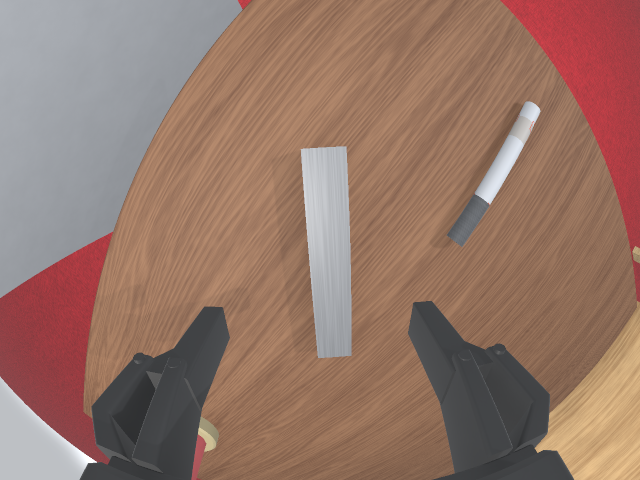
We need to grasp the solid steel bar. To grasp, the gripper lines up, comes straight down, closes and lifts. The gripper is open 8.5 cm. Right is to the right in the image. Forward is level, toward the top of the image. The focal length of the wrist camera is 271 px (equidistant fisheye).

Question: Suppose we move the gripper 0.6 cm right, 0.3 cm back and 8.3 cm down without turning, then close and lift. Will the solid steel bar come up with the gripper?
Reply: Yes
